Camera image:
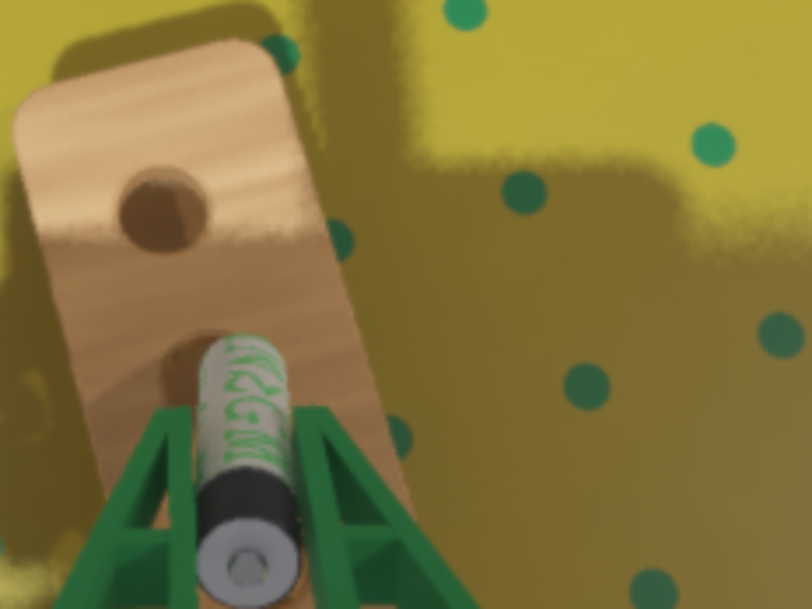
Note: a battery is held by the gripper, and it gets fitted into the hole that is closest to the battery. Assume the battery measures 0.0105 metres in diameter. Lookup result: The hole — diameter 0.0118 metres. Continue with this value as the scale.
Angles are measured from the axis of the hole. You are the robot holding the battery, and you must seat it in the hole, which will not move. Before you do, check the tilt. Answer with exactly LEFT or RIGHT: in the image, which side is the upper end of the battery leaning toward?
LEFT
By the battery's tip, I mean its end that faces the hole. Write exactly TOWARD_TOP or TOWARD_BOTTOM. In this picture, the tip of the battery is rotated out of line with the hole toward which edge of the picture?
TOWARD_TOP
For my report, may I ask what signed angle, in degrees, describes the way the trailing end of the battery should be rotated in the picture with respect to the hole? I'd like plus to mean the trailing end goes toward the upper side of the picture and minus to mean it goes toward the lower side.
+32°
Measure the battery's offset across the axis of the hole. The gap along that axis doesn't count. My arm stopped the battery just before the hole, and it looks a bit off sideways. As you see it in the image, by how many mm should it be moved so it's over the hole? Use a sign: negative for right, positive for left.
+4 mm
